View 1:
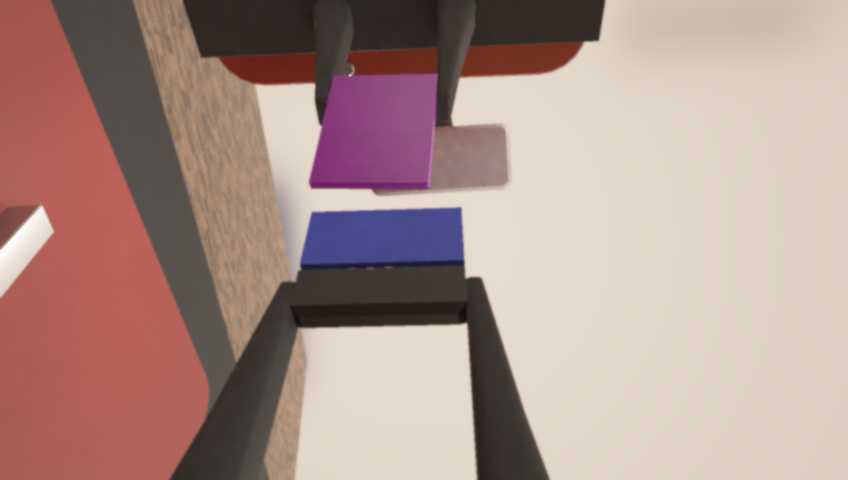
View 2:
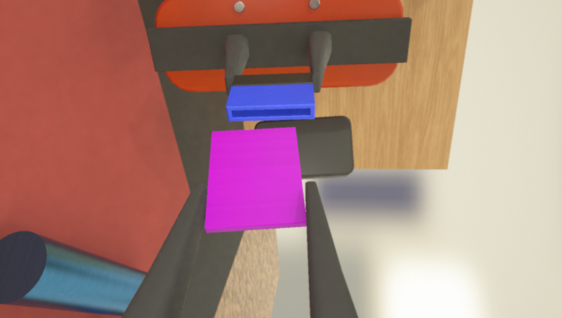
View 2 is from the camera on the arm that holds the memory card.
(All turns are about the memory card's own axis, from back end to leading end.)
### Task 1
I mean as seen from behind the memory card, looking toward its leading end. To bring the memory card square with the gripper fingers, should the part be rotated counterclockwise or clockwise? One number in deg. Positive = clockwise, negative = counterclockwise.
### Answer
-2
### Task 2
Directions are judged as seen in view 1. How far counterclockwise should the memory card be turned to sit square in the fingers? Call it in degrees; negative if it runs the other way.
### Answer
-2
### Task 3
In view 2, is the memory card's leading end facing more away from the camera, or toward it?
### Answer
away
